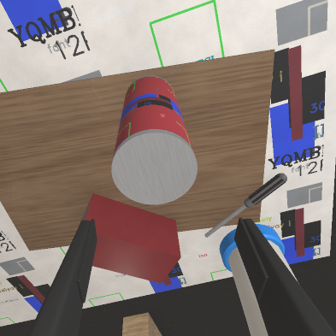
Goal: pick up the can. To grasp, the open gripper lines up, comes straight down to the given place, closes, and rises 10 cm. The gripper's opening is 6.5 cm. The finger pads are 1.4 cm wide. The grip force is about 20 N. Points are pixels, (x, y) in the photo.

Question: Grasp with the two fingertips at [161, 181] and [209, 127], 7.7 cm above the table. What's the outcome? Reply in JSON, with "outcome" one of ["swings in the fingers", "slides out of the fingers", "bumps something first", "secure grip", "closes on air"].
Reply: {"outcome": "slides out of the fingers"}
